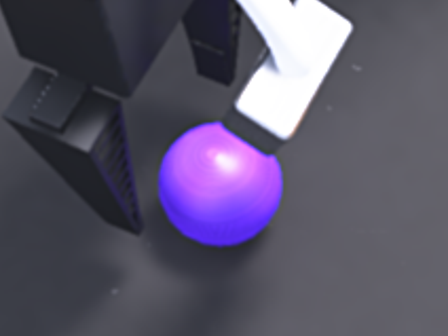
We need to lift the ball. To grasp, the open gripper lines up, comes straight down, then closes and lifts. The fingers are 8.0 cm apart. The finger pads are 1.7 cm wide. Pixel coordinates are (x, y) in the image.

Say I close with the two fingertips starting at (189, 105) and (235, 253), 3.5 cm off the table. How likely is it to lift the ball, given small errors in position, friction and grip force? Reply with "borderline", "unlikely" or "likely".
borderline
